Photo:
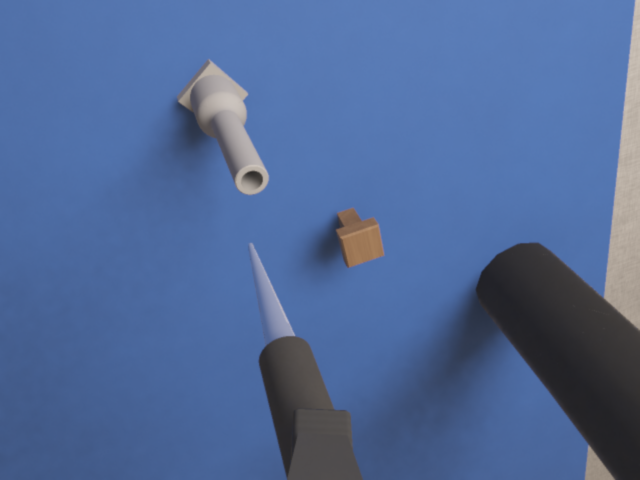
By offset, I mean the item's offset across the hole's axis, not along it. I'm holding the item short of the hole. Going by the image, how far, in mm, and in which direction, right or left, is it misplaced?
9 mm, left

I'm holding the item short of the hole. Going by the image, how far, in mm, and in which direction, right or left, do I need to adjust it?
9 mm, right

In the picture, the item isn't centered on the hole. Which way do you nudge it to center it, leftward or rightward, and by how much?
Rightward, 9 mm

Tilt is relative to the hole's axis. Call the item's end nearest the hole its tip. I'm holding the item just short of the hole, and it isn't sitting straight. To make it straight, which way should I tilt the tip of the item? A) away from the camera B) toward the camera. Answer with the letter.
B

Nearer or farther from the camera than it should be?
nearer

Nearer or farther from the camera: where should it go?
farther
